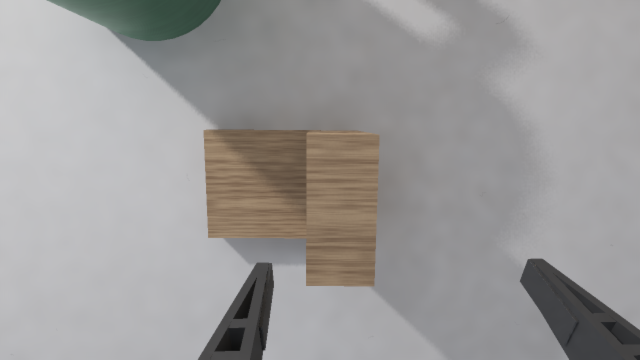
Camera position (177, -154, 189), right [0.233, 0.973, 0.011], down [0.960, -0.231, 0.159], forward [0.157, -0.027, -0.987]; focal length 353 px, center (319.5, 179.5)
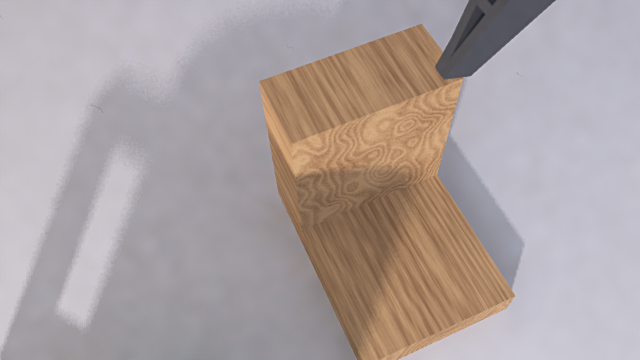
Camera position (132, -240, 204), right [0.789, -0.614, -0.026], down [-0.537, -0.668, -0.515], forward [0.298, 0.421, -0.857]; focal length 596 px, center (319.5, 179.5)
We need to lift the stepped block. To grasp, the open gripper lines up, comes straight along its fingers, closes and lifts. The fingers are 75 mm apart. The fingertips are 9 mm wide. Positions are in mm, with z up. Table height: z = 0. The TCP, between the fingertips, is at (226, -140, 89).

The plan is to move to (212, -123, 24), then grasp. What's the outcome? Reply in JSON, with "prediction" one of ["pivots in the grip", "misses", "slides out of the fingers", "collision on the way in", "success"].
{"prediction": "collision on the way in"}
